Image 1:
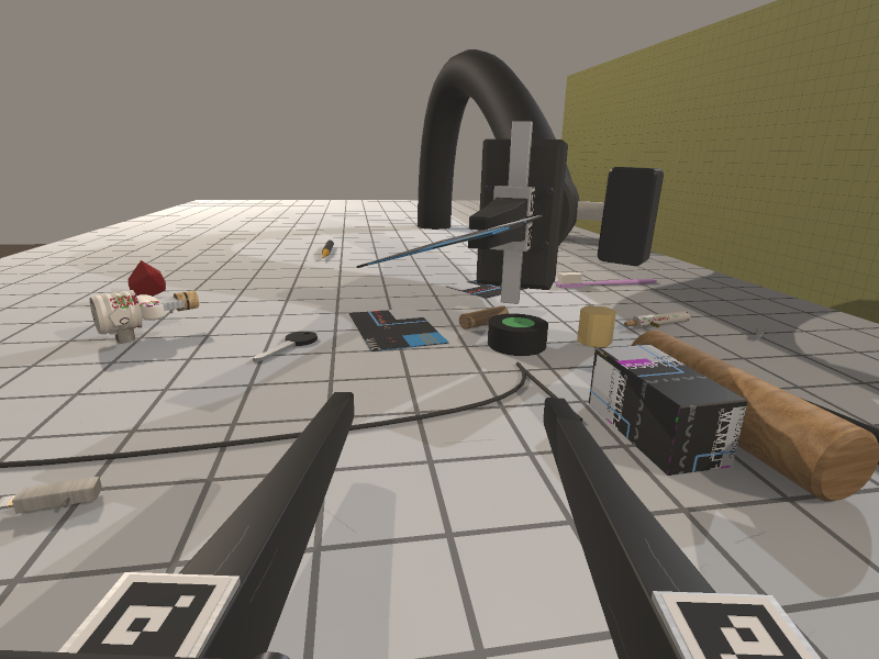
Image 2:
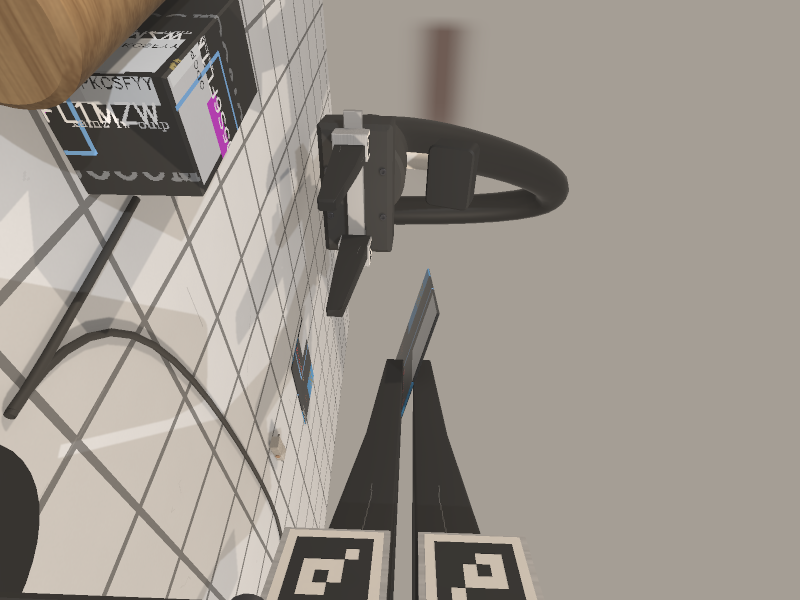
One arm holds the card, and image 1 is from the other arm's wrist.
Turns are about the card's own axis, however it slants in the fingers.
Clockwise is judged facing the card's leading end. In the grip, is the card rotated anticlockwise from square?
Yes
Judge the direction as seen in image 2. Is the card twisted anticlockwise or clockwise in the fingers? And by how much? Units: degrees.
Clockwise, 17 degrees
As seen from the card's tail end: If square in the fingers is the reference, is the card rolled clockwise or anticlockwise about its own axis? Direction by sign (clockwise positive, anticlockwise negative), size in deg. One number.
+17
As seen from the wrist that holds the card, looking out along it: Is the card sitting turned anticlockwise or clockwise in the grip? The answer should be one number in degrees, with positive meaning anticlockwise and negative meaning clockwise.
-17
